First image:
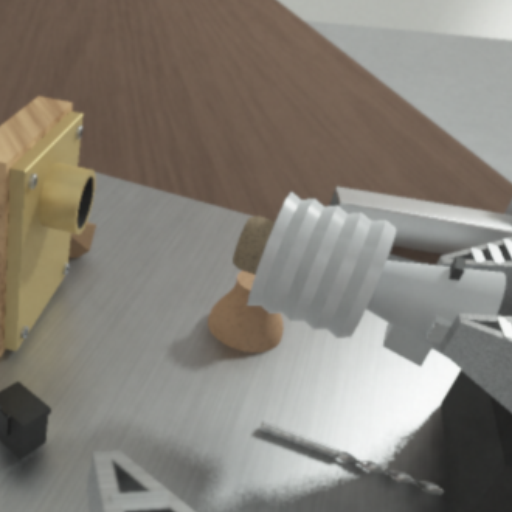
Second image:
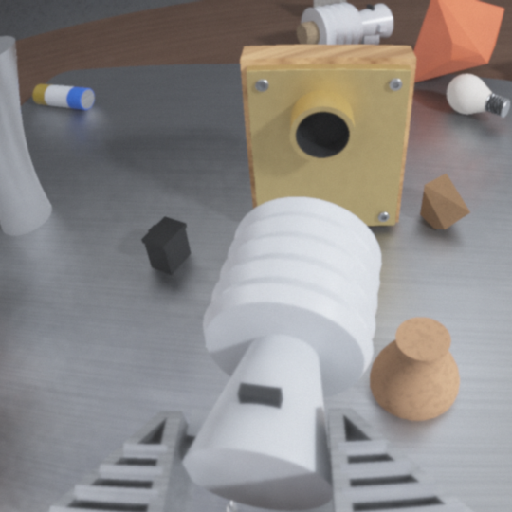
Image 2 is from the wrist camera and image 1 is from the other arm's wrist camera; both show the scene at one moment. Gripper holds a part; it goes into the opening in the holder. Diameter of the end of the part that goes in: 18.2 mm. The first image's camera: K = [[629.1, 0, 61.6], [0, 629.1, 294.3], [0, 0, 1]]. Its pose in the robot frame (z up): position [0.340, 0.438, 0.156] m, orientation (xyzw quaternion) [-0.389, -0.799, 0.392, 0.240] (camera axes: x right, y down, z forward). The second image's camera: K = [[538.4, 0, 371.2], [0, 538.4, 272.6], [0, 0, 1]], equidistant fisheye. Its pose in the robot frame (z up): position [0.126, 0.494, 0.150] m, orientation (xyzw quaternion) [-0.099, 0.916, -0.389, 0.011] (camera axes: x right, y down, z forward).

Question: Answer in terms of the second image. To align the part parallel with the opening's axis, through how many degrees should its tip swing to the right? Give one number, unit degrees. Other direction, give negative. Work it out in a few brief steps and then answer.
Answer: Tip at (312, 232)
50 mm back along its center line: (276, 391)
If it were straight, that would be at (318, 391)
The difference has a component of 42.2 px to the left
At about 4.84 px/mm, that's 42.2 / 4.84 = 8.7 mm
Its back end leans asin(8.7 / 50) = 10° that way, so its tip points to the right
Answer: -10
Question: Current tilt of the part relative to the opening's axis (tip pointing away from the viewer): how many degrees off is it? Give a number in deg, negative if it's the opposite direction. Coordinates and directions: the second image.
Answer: -1
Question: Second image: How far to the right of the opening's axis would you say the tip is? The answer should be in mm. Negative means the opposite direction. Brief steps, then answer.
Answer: Tip at (312, 232), opening at (322, 135)
Gap along the axis ≈ 54.7 mm
Pushed straight in, it lands at (310, 132)
Its miss has a component of 12.0 px to the left
Scale that way ≈ 2.86 px/mm
Offset = 12.0 / 2.86 = 4.2 mm
Answer: -4.2
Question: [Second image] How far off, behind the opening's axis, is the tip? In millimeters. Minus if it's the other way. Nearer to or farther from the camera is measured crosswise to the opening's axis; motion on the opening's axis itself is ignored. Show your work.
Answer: The second image: tip at (312, 232), opening at (322, 135)
The first image: tip at (241, 240), opening at (85, 202)
Let g be the gap along the axis, d the offset away from the second image's camera, and s the offset to the right in the second image
s ≈ -4.2 mm
In the second image it looks 25.8 mm out along the axis: 0.5 g + 0.87 d + 0.02 s = 25.8
In the first image it looks 52.4 mm out along the axis: 0.97 g + 0.11 d + 0.2 s = 52.4
Solving: g = 55.1 mm, d = -1.9 mm
Answer: -1.9
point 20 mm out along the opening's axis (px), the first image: (140, 215)
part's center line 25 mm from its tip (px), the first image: (319, 266)
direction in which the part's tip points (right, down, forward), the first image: [-0.87, -0.35, 0.35]
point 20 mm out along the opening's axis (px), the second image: (324, 166)
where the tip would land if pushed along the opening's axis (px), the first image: (82, 203)
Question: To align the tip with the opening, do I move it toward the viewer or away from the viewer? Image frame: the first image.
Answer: away
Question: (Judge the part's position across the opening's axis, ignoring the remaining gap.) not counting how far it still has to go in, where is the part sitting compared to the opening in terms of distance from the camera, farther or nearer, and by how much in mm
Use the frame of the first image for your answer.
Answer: nearer, 4.4 mm
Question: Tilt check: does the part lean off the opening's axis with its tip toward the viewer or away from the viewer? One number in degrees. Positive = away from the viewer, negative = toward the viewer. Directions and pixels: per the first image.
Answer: 8
